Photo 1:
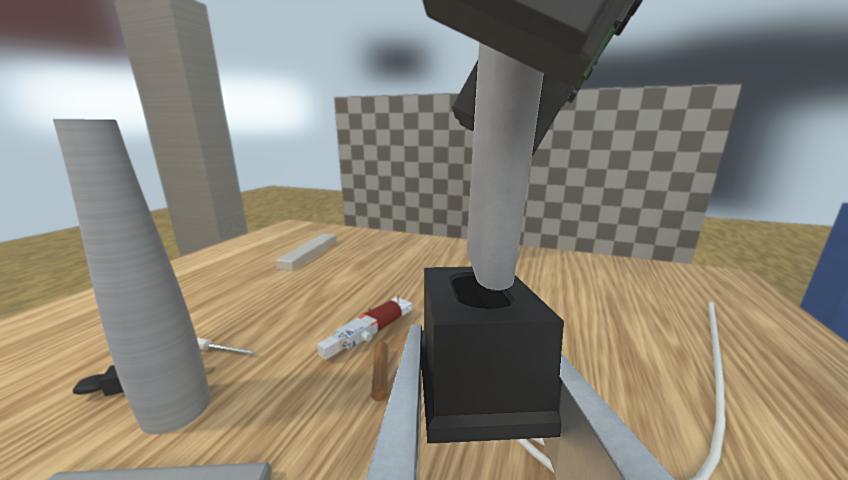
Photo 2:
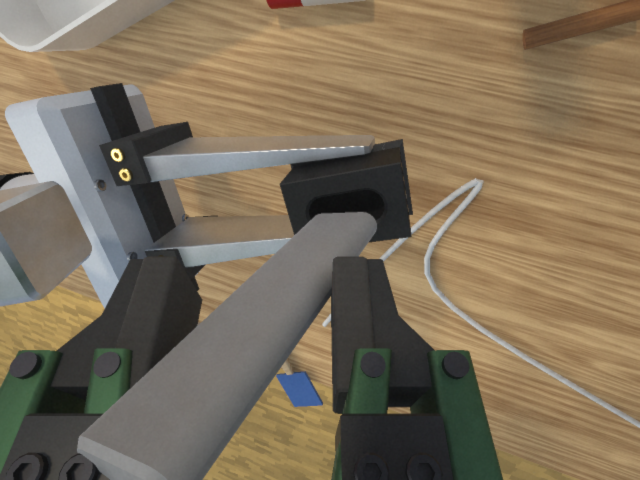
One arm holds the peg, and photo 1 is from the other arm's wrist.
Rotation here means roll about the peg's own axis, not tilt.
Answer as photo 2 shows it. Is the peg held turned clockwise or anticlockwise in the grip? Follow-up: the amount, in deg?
14° anticlockwise

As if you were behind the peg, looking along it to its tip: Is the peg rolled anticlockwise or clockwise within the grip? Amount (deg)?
14° anticlockwise

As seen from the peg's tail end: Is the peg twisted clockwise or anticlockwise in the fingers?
Anticlockwise
